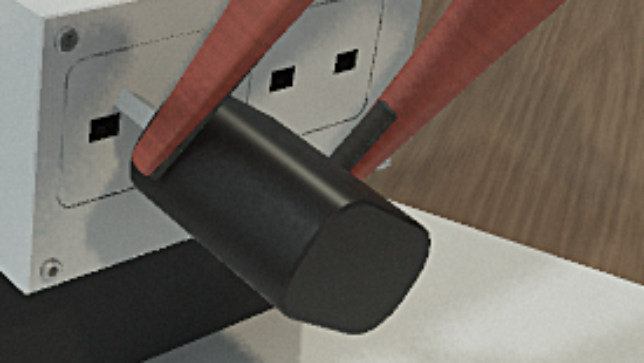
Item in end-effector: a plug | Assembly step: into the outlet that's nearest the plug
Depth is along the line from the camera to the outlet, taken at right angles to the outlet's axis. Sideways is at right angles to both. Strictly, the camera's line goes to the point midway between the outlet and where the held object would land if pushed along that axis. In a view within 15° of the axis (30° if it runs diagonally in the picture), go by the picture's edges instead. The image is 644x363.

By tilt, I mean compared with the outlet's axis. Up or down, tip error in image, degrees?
Up 3.2°
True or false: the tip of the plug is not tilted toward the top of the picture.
False
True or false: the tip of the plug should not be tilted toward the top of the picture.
True
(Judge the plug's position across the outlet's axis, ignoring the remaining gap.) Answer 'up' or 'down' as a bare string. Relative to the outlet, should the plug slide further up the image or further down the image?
down
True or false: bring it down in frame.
True
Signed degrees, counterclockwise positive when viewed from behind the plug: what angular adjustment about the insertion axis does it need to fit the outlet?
+31.9
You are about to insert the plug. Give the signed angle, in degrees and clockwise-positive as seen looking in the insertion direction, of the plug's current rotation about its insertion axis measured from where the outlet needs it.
+31.9°
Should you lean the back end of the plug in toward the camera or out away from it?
toward
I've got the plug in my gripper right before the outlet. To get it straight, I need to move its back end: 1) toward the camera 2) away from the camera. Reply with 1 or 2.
1
